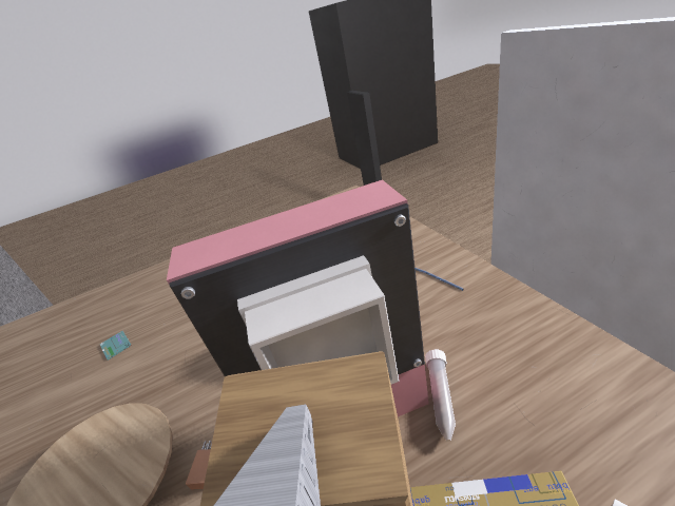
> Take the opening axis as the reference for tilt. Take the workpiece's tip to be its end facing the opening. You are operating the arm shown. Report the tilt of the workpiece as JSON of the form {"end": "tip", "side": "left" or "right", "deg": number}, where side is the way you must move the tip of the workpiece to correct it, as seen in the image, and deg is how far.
{"end": "tip", "side": "left", "deg": 16}
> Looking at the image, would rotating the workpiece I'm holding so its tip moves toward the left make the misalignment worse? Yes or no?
No
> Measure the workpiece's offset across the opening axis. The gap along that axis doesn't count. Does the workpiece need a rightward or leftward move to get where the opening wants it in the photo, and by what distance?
Rightward, 8.3 mm
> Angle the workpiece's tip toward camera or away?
away
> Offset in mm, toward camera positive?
20.9 mm
